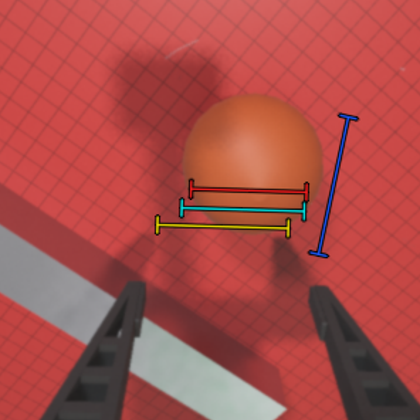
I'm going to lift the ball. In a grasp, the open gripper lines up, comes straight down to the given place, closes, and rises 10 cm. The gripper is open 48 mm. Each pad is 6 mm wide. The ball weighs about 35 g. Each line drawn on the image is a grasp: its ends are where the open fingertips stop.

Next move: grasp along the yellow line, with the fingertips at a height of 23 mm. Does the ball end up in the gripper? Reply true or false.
false
